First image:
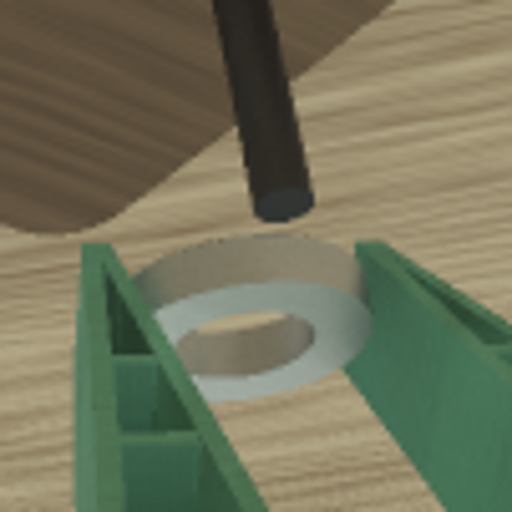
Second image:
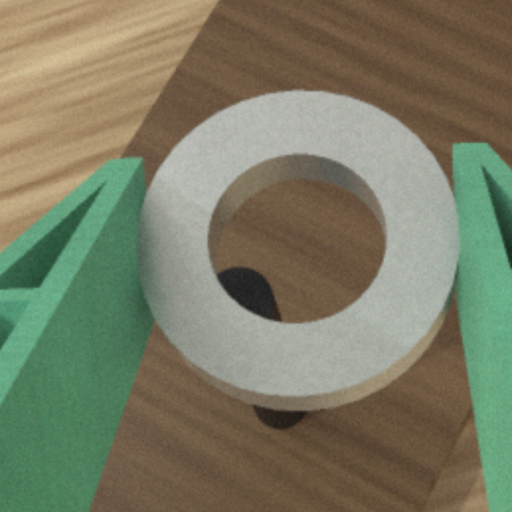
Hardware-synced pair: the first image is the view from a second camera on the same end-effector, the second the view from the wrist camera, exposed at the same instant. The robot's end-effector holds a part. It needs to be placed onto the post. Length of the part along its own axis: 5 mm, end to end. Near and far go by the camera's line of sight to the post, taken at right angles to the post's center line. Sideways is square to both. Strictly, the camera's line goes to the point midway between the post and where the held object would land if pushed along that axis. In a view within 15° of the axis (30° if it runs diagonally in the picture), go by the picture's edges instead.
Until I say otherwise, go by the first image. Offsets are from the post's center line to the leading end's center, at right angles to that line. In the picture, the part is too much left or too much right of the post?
Too much left
